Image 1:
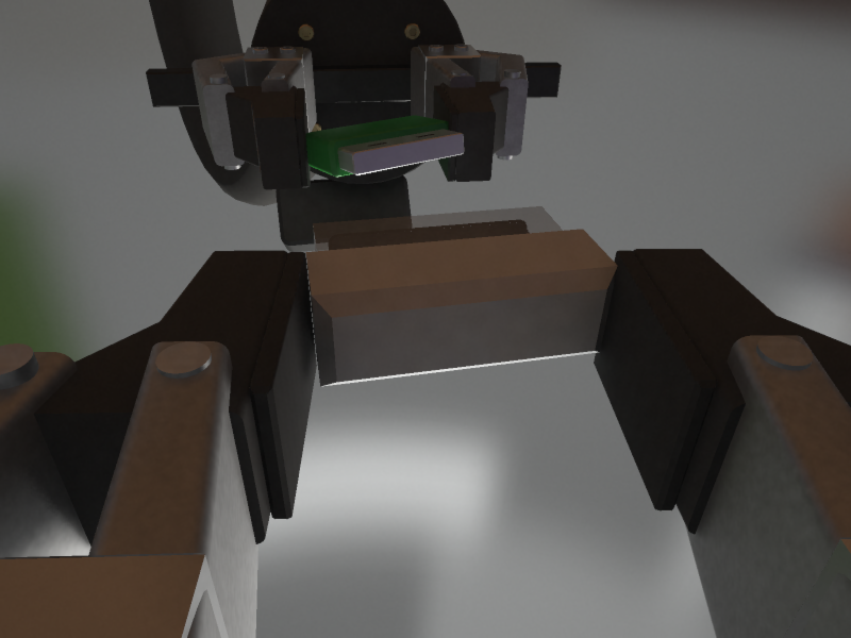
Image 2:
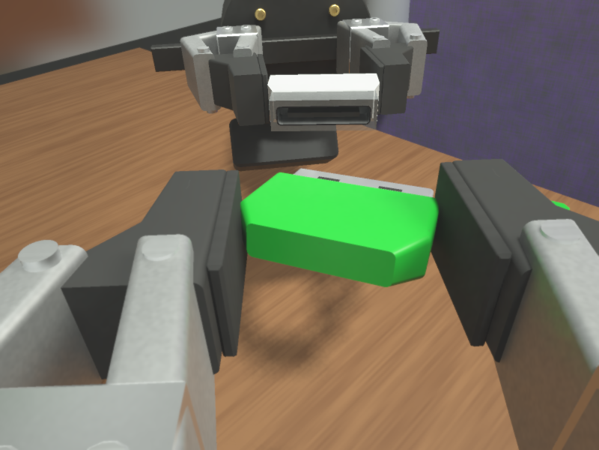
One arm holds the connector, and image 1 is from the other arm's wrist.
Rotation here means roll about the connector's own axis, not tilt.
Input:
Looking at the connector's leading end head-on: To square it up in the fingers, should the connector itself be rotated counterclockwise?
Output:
No
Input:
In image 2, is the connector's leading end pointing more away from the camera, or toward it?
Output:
Away
